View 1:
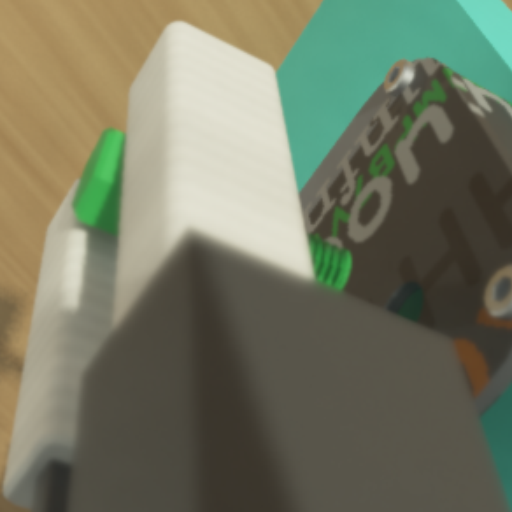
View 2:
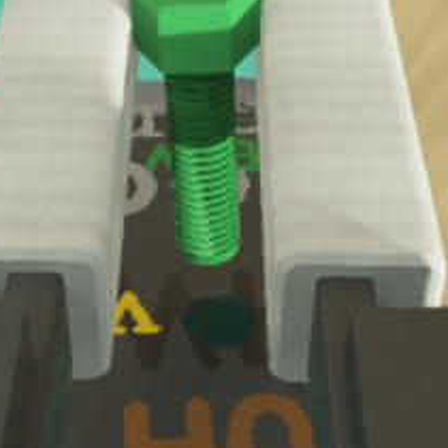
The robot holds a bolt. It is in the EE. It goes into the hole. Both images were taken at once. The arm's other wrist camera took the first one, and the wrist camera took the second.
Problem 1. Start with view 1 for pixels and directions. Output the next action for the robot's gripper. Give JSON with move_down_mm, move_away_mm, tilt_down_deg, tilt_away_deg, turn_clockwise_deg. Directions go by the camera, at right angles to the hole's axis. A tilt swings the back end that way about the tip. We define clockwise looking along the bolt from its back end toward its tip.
{"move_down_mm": 0.6, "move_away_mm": -3.2, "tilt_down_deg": -2, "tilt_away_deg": -2, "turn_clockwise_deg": 0}
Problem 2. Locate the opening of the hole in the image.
(400, 312)
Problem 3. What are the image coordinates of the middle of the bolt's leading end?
(336, 275)
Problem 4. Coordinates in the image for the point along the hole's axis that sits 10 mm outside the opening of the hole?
(318, 274)
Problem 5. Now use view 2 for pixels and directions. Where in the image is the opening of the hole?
(220, 318)
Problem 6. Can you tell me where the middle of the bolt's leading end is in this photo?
(208, 244)
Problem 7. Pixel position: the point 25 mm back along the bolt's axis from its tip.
(196, 13)
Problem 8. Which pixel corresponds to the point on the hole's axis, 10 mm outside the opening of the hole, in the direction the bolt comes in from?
(221, 241)
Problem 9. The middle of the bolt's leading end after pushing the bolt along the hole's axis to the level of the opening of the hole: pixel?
(207, 295)
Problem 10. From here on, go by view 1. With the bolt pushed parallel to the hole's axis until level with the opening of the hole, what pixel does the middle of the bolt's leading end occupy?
(389, 300)
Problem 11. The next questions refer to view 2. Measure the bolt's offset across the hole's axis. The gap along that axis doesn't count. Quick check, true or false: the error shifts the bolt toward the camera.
False
